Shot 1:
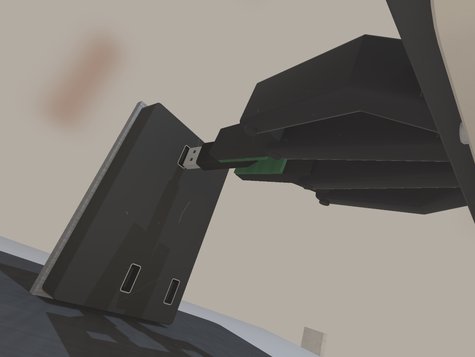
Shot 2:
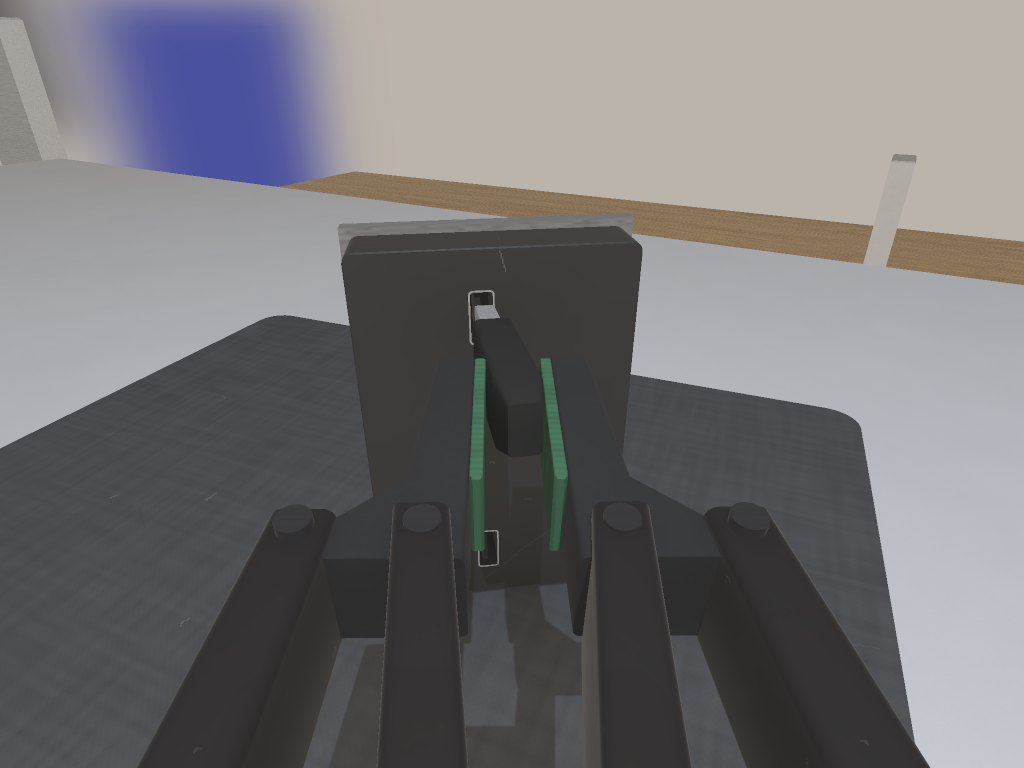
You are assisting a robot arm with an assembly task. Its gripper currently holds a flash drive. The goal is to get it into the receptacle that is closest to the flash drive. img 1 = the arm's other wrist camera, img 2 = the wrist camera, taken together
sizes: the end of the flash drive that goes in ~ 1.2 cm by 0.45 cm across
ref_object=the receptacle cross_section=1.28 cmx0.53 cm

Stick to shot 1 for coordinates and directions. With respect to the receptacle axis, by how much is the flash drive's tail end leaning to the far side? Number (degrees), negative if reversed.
4
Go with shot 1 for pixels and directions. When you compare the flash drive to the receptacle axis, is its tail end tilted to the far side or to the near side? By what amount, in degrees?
4 degrees to the far side
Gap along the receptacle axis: 3.7 mm
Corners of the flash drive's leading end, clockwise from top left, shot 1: (189, 147), (194, 152), (187, 169), (182, 165)
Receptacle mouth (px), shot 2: (481, 318)
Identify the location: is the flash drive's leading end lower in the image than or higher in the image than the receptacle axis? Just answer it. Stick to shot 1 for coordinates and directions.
Lower
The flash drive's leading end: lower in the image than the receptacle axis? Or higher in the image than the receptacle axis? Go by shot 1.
Lower
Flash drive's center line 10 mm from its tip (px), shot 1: (200, 157)
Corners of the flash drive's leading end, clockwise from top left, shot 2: (474, 305), (493, 304), (494, 353), (475, 354)
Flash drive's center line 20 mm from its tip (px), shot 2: (498, 363)
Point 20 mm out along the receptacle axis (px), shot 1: (208, 154)
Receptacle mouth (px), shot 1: (185, 156)
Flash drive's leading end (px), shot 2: (484, 329)
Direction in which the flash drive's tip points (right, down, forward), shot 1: [-0.80, 0.04, 0.60]
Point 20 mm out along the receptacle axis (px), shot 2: (490, 354)
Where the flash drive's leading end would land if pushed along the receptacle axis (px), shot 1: (184, 159)
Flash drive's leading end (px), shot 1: (188, 158)
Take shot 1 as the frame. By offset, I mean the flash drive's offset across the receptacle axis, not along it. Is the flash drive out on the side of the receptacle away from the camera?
No
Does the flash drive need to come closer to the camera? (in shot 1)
No.
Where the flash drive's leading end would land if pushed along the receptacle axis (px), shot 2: (483, 323)
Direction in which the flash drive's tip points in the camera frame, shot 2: [-0.17, -0.42, 0.89]
